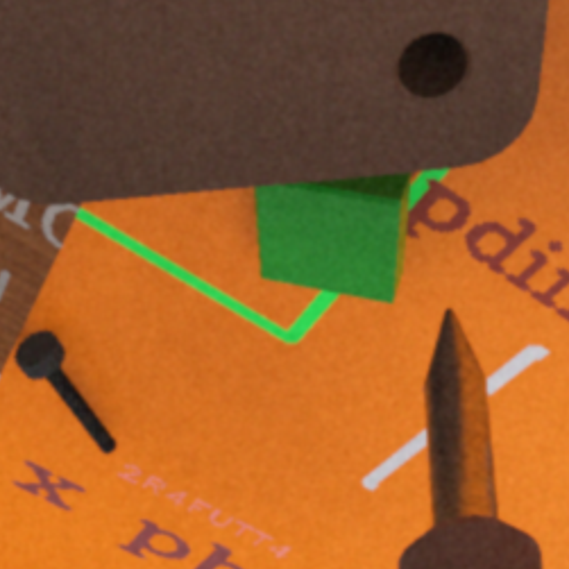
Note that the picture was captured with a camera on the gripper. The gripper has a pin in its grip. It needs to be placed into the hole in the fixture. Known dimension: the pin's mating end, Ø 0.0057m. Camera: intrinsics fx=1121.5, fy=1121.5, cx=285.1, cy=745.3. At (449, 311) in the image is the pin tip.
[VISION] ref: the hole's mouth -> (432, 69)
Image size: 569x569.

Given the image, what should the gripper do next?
Move the pin 0.7 mm toward the viewer. Then push it straight in.
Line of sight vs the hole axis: 37 deg
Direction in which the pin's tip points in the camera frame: [-0.01, -0.93, 0.37]
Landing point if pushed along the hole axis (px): (431, 76)
